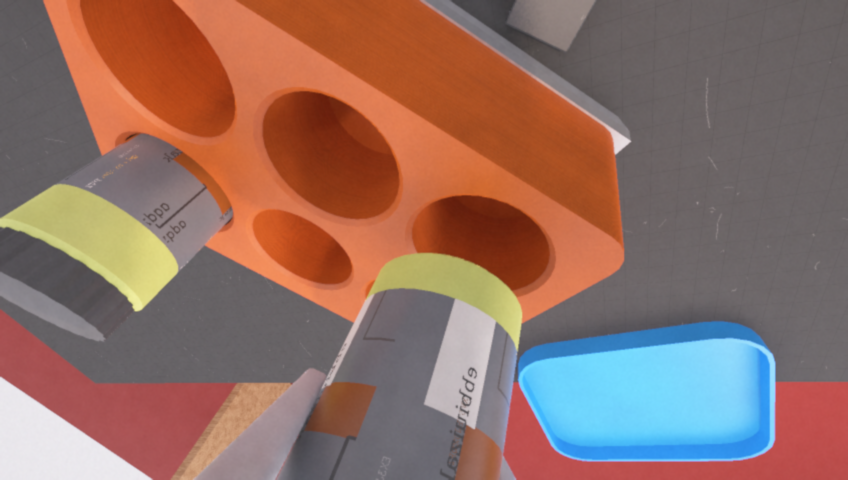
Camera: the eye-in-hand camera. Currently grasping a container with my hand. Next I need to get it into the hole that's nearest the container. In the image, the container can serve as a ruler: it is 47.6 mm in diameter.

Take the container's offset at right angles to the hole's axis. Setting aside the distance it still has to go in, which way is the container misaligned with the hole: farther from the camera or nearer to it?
Farther

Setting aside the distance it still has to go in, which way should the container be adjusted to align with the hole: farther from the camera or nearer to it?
Nearer

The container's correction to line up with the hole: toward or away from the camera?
Toward

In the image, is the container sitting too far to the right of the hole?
No

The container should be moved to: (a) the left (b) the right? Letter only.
b
